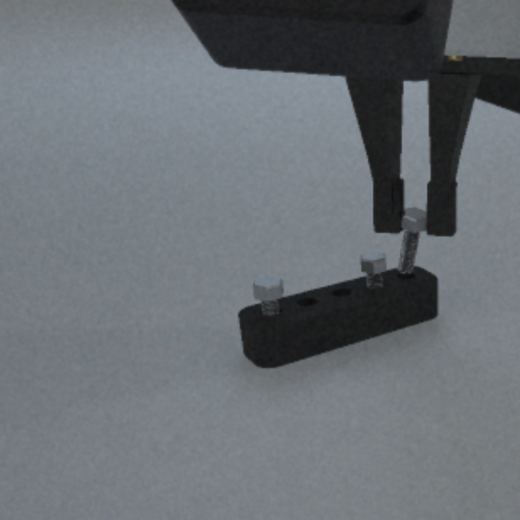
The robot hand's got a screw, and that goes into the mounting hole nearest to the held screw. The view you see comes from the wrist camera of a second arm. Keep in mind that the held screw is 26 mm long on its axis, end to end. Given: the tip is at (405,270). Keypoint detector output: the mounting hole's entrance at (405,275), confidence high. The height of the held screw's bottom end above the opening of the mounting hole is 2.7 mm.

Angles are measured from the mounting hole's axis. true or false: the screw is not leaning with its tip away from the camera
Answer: false

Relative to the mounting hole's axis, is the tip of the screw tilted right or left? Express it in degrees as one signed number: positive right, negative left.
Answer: -10.6

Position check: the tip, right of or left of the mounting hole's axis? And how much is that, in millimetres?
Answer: Left, 0.2 mm
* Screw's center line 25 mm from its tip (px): (415,215)
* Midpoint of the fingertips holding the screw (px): (415,232)
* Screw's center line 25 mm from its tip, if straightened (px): (402,208)
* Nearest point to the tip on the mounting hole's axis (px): (405,269)
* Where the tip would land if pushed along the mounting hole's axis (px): (405,276)
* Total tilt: 15.9°
